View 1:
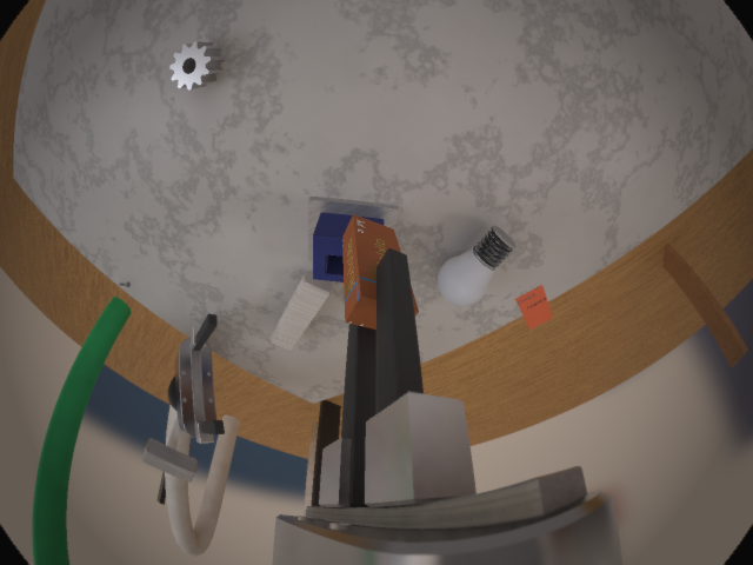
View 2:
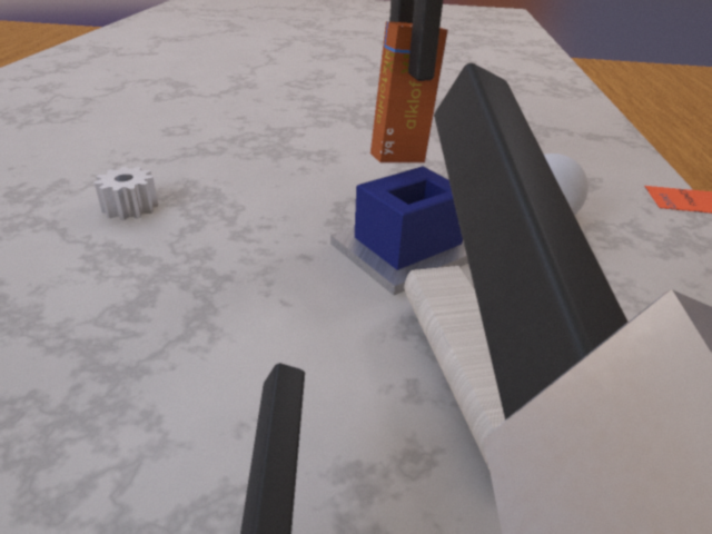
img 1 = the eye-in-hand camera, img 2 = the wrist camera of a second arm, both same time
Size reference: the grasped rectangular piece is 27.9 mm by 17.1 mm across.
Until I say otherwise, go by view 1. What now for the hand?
Tilt the grasped rectangular piece's tail end 6° left, pivoting on its tip. Turn it 18° counterclockwise, as seen from its tail end. Move the grasped rectangular piece 13 mm left and 33 mm to the far side. Then slide it straight in.
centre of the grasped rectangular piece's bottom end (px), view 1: (368, 232)
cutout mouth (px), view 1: (345, 267)
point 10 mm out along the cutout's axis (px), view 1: (344, 276)
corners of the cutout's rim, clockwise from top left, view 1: (326, 255), (366, 259), (363, 278), (325, 274)
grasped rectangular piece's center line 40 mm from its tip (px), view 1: (374, 272)
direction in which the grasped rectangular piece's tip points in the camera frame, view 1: [-0.11, -0.66, 0.75]
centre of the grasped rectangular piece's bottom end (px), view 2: (397, 157)
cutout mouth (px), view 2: (418, 190)
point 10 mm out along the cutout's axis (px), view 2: (420, 173)
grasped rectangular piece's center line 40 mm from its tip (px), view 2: (407, 87)
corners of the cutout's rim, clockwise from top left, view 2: (387, 190), (426, 178), (448, 190), (408, 203)
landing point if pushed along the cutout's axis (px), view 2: (396, 163)
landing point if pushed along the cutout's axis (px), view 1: (368, 229)
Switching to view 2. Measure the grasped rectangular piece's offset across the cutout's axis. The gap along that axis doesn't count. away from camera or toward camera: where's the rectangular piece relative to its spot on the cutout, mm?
away from camera, 33 mm
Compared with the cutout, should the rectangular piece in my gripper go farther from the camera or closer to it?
It should go closer to the camera.
